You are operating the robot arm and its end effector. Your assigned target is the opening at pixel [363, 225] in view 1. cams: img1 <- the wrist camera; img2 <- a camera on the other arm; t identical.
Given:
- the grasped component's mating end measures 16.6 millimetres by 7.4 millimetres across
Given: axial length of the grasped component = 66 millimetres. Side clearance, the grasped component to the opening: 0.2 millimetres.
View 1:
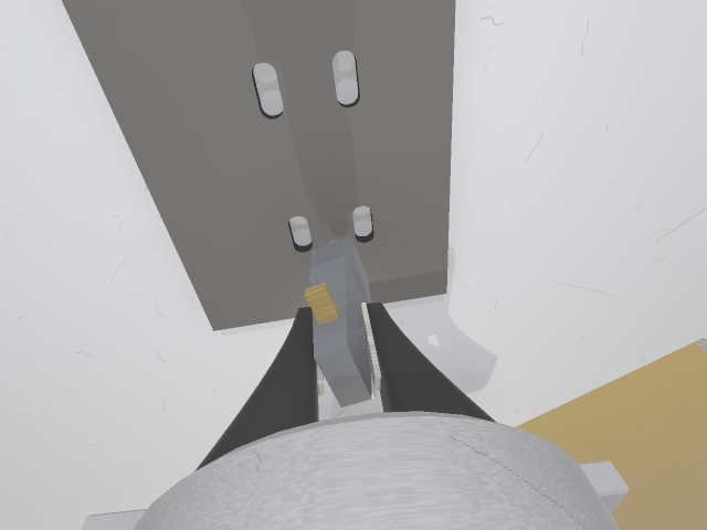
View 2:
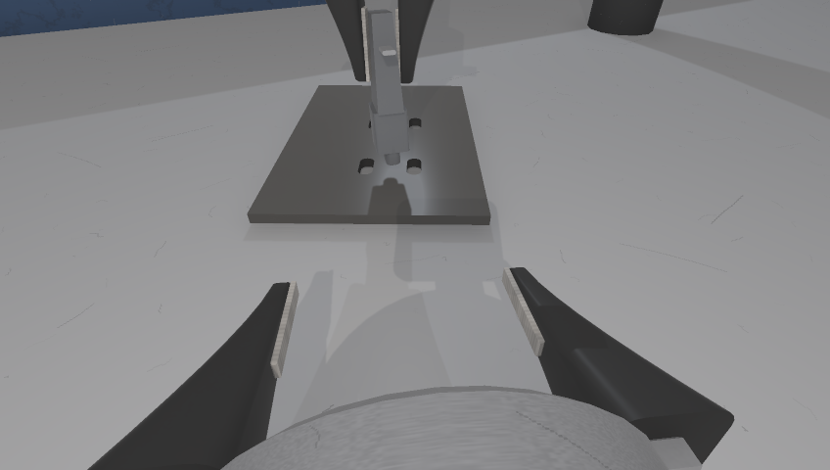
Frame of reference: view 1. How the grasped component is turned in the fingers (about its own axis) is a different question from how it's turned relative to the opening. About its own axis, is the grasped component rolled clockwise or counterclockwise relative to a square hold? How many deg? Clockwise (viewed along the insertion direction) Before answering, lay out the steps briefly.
Across its leading end, its midline runs from (332, 259) to (348, 254)
Square in the fingers, that would run from (331, 257) to (349, 256)
So it's rolled about 19° counterclockwise
Final answer: counterclockwise, 19 deg
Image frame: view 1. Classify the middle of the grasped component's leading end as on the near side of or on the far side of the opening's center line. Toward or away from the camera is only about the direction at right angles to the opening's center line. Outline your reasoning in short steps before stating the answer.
View 1: leading end at (340, 257), opening at (363, 225)
View 2: leading end at (391, 159), opening at (414, 166)
Let g be the gap along the axis, d the offset away from view 1's camera, and s the offset to the right in view 1
s ≈ -11.8 mm
In view 1 it looks 10.0 mm out along the axis: 0.49 g + 0.87 d + 0.07 s = 10.0
In view 2 it looks 3.7 mm out along the axis: 0.86 g - 0.5 d + 0.02 s = 3.7
Solving: g = 8.9 mm, d = 7.4 mm
Final answer: far side
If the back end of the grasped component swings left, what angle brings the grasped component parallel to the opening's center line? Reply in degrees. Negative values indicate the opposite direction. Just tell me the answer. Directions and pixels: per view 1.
-3
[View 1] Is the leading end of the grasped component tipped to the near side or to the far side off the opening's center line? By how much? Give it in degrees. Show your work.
Leading end at (340, 257)
50 mm back along its center line: (342, 336)
If it were straight, that would be at (353, 348)
The difference has a component of 12.9 px to the near side
At about 2.43 px/mm, that's 12.9 / 2.43 = 5.3 mm
Its back end leans asin(5.3 / 50) = 6° that way, so its leading end points to the far side
Final answer: far side, 6 deg
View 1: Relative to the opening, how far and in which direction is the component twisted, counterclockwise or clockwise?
It's twisted 12° counterclockwise.
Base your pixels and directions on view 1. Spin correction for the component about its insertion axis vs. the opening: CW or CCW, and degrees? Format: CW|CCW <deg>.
CW 12
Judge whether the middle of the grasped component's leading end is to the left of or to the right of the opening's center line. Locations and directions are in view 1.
left
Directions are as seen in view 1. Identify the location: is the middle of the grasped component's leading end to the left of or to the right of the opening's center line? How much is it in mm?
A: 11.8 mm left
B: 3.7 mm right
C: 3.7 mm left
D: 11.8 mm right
A
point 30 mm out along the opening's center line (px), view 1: (374, 265)
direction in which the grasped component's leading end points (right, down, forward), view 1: [-0.04, -0.48, 0.88]
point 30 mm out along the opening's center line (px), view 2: (414, 113)
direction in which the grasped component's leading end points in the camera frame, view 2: [0.05, 0.83, 0.56]
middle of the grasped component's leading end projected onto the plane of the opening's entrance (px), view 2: (392, 174)
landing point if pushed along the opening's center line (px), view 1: (338, 245)
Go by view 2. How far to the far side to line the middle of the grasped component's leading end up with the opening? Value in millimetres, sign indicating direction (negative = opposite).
7.5
